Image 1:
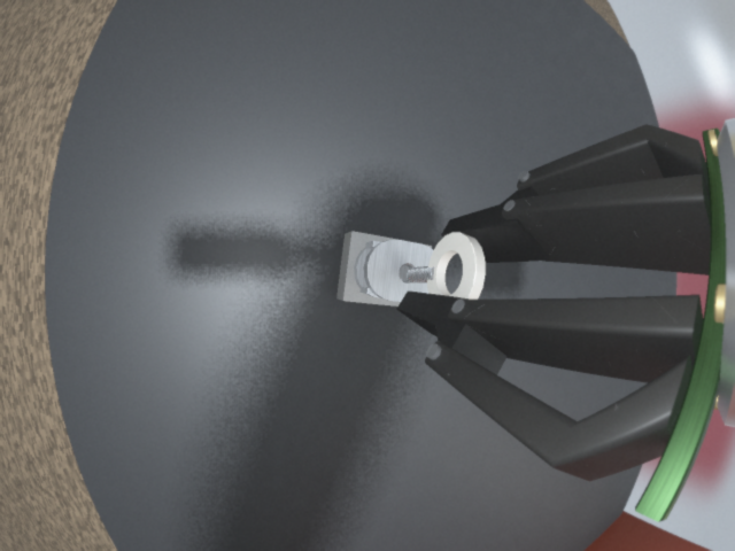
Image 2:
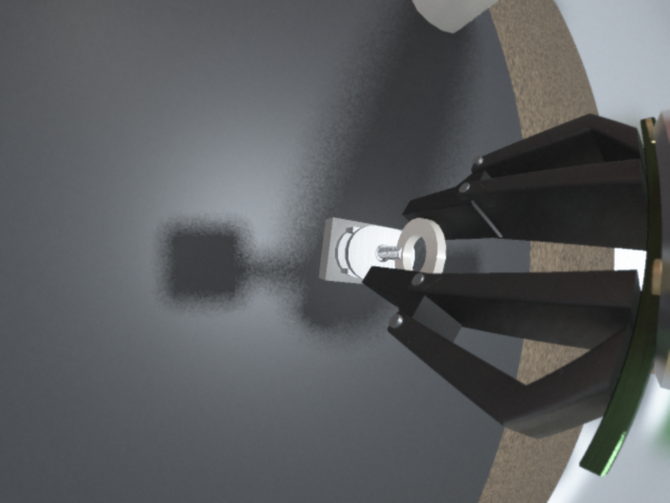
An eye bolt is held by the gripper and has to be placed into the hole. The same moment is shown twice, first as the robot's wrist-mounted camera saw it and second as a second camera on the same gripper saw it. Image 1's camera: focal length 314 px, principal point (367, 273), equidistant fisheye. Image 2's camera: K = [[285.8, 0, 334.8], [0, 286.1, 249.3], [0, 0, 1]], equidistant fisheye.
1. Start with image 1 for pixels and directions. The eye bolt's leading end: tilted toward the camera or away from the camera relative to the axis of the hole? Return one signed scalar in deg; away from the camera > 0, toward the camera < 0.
-1
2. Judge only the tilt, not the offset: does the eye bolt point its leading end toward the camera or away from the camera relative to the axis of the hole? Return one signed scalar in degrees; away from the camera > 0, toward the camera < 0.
-1
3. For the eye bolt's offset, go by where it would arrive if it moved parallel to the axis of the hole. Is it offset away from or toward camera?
Away
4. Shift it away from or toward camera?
Toward
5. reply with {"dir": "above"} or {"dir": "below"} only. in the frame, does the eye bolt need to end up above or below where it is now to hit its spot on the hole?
{"dir": "above"}
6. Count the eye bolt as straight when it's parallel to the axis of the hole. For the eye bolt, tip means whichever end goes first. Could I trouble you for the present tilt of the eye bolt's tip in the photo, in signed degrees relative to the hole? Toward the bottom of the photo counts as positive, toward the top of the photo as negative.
+2°
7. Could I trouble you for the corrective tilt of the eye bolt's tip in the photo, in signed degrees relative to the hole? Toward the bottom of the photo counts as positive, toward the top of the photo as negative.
-2°
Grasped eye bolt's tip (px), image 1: (412, 275)
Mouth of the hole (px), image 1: (407, 273)
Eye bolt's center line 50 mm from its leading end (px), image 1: (478, 272)
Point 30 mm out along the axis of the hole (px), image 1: (439, 273)
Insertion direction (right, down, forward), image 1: [-0.34, -0.01, 0.94]
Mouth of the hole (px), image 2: (383, 253)
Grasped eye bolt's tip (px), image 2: (383, 251)
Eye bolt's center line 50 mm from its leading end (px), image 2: (439, 257)
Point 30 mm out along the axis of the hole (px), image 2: (413, 254)
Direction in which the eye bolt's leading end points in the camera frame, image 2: [-0.32, -0.04, 0.95]
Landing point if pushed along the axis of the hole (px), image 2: (380, 251)
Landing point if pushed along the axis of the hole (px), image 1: (410, 275)
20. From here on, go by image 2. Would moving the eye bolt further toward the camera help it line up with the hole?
No
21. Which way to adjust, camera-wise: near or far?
Far.
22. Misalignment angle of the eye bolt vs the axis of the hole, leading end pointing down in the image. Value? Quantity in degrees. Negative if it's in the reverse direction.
-2
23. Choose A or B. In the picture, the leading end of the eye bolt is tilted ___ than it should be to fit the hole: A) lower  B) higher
B
